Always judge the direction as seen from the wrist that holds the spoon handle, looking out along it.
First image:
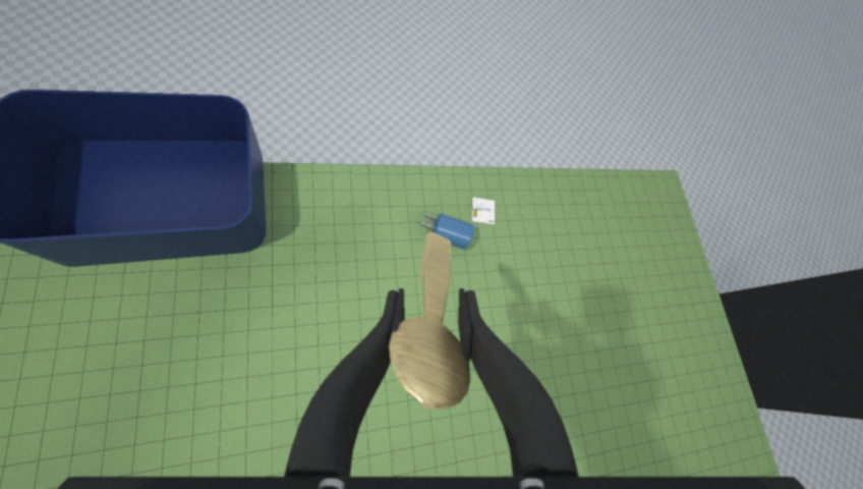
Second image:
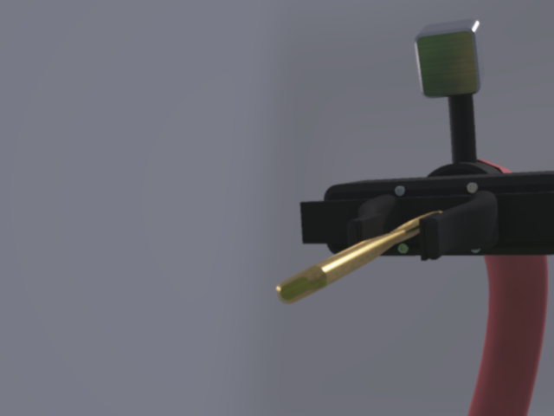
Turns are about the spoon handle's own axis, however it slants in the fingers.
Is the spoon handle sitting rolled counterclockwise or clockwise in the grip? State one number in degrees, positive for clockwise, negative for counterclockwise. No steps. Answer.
25
